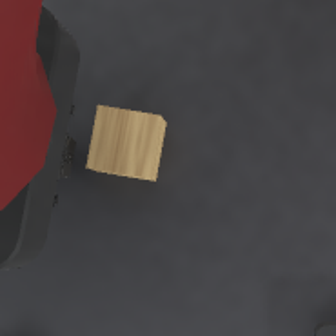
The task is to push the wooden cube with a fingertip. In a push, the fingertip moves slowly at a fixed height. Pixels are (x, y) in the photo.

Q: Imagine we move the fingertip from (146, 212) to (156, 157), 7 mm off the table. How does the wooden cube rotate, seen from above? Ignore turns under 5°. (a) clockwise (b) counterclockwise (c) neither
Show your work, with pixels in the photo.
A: In the photo, it goes mostly up.
The center of mass is at (127, 144).
The push's line passes right of the center of mass.
Pushing up, right of the center of mass, turns it counterclockwise.
Answer: b
